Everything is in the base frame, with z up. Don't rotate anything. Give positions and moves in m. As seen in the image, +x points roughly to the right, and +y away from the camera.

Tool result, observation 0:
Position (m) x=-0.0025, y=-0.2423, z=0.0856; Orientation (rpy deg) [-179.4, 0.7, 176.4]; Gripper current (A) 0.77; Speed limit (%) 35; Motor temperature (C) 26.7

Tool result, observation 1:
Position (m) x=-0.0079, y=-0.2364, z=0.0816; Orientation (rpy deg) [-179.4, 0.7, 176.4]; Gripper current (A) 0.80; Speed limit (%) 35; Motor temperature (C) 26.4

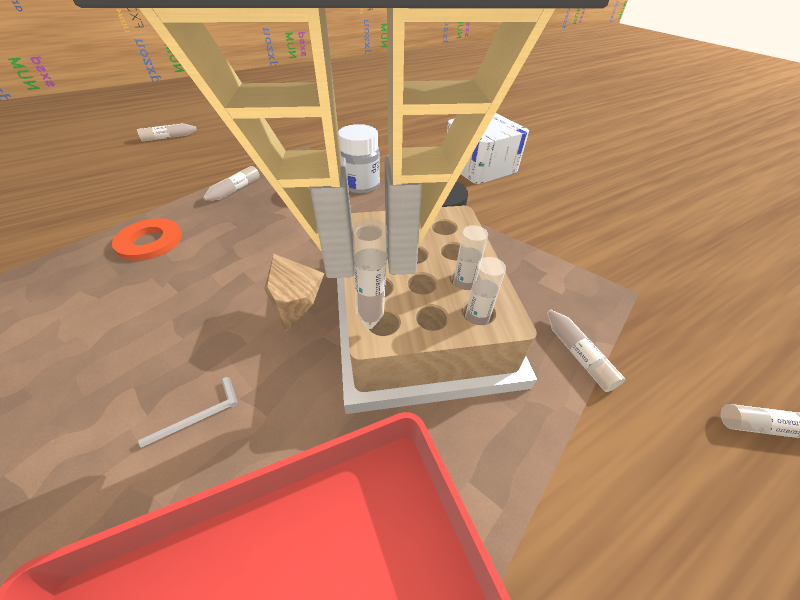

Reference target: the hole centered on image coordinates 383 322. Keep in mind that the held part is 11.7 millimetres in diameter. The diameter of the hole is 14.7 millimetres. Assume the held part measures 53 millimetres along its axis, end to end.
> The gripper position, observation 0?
x=-0.0025, y=-0.2423, z=0.0856
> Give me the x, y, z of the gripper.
x=-0.0079, y=-0.2364, z=0.0816
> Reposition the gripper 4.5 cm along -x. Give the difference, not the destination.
x=-0.0450, y=0.0000, z=0.0000
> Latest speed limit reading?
35%
